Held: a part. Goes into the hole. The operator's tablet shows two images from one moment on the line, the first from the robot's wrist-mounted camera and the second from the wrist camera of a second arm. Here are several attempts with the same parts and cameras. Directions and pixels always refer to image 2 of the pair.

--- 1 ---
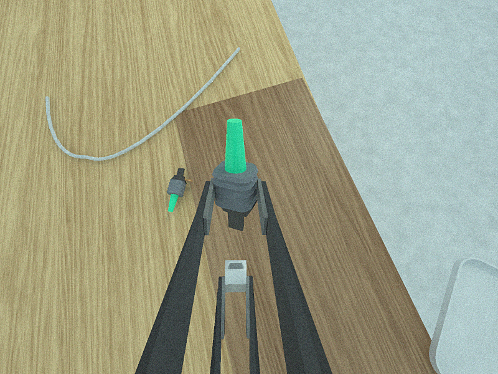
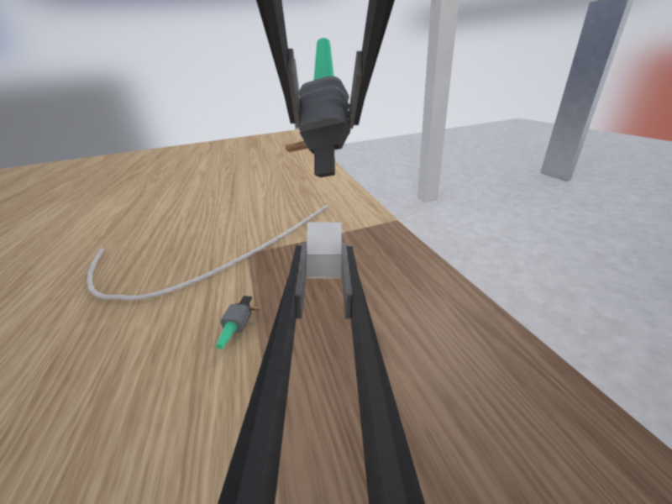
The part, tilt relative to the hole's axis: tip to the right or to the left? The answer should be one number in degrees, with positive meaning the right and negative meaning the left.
1
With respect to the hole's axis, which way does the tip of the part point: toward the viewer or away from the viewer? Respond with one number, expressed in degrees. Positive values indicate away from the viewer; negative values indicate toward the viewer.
3
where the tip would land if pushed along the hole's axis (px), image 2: [325, 229]
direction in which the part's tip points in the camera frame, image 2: [0.02, 0.99, -0.11]
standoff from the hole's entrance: 27.8 mm

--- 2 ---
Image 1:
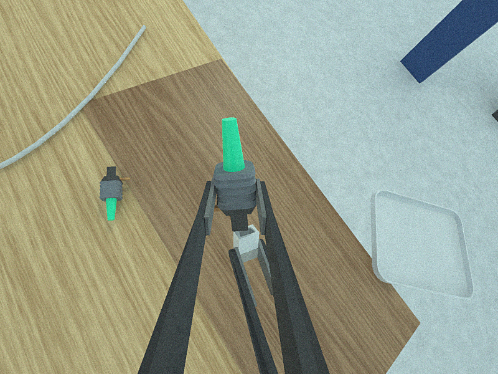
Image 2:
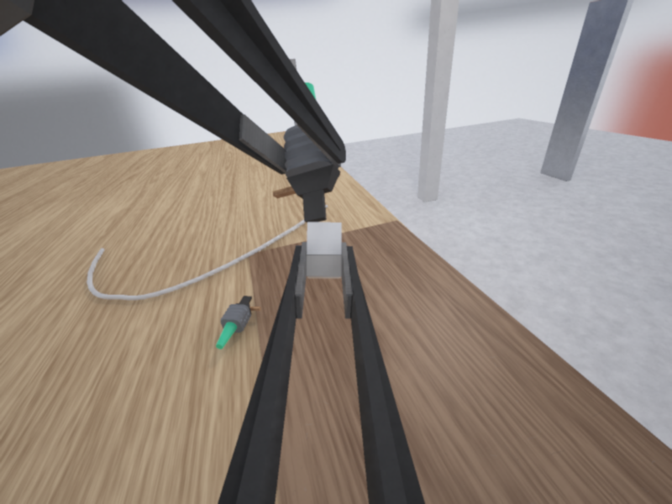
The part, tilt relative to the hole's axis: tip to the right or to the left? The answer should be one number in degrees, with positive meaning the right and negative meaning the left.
5
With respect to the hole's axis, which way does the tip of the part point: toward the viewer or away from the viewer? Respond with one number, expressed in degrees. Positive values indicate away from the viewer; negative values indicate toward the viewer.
-3
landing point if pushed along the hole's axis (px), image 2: [316, 225]
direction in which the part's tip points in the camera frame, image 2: [0.08, 0.97, -0.21]
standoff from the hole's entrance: 2.4 mm
